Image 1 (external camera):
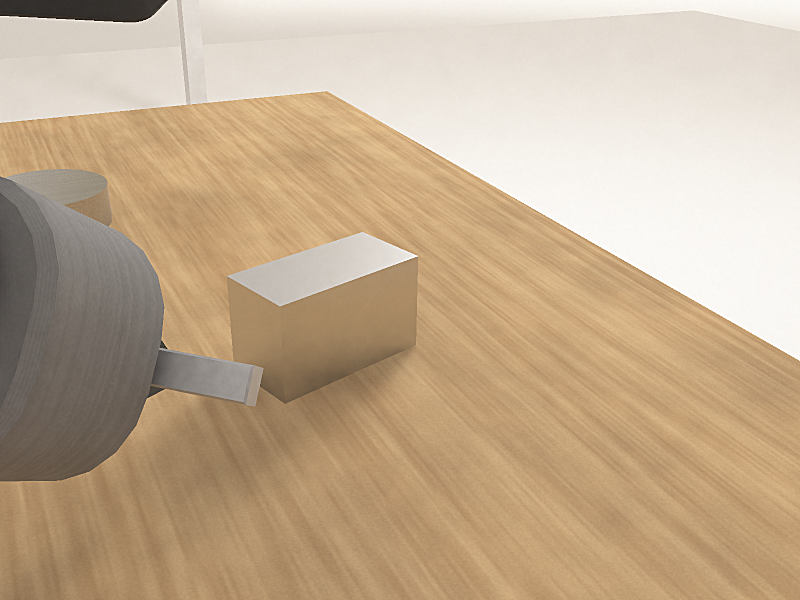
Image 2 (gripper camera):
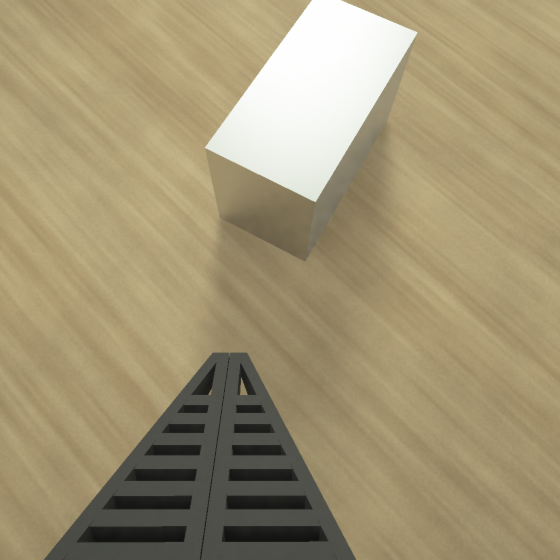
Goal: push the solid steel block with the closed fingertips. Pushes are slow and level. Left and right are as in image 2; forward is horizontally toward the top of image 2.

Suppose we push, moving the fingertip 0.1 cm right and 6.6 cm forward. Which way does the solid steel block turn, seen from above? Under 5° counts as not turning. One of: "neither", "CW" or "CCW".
CW
